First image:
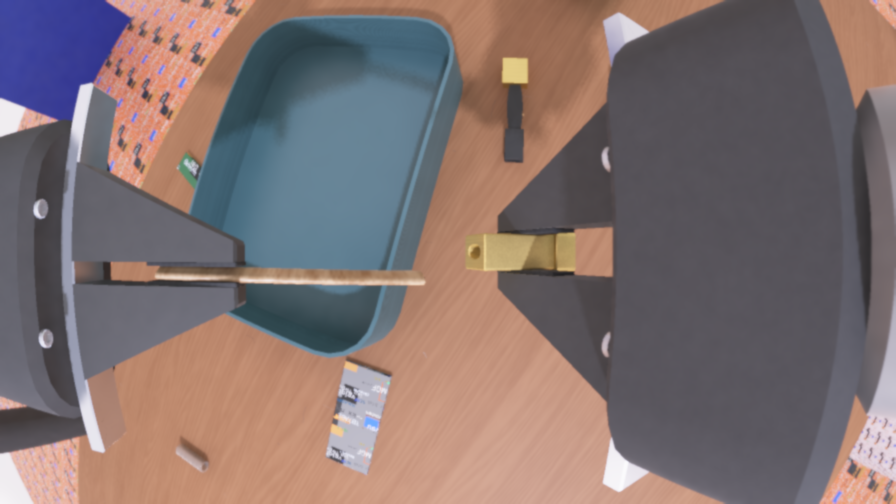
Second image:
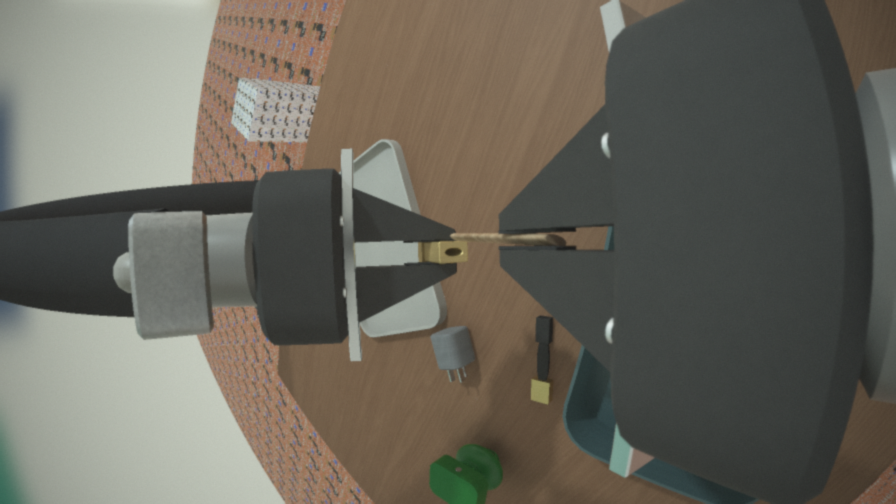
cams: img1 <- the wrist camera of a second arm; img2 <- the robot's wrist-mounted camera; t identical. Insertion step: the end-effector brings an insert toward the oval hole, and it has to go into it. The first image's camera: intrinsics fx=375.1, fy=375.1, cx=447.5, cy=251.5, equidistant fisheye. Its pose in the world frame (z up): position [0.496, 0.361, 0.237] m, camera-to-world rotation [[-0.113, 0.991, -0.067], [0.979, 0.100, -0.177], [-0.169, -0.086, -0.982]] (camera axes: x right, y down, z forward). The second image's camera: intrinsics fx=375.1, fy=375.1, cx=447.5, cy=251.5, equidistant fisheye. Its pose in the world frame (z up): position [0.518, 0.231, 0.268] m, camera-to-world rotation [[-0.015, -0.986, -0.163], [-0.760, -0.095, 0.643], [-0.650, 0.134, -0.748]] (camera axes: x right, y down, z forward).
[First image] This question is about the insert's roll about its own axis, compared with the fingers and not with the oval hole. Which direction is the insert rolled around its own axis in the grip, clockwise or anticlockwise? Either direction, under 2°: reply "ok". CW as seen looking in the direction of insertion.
clockwise

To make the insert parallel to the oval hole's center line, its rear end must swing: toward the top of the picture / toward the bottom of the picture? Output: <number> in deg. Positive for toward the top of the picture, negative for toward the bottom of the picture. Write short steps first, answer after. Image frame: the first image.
Tip at (421, 277)
50 mm back along its center line: (237, 274)
If it were straight, that would be at (238, 279)
The difference has a component of 4.8 px toward the top of the picture
At about 3.84 px/mm, that's 4.8 / 3.84 = 1.2 mm
Its rear end leans asin(1.2 / 50) = 1° that way, so its tip points toward the bottom of the picture
Answer: -1

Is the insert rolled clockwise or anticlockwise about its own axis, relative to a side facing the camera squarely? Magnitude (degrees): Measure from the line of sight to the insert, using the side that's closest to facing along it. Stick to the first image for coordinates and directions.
clockwise, 19°

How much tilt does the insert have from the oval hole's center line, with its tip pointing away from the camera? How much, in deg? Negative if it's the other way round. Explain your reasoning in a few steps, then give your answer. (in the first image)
If it were straight, the insert would be seen about 76° from end-on
It's seen about 75° from end-on
Its rear end leans 76 - 75 = 1° nearer to the camera, so its tip points further from the camera
Answer: 1

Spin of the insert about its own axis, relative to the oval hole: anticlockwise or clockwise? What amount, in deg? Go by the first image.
clockwise, 15°

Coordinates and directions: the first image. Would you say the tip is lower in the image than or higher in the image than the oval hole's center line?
lower

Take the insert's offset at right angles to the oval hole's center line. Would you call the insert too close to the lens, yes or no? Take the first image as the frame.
Yes

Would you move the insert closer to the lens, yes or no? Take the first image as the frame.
No
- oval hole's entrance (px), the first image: (474, 252)
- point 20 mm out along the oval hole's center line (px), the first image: (408, 252)
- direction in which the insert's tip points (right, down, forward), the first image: [0.94, 0.03, 0.33]
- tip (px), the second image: (458, 237)
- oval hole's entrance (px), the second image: (453, 252)
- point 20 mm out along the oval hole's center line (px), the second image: (470, 252)
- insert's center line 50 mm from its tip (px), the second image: (514, 239)
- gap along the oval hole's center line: 17.3 mm
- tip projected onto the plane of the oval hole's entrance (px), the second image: (444, 238)
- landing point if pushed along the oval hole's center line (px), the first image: (480, 276)
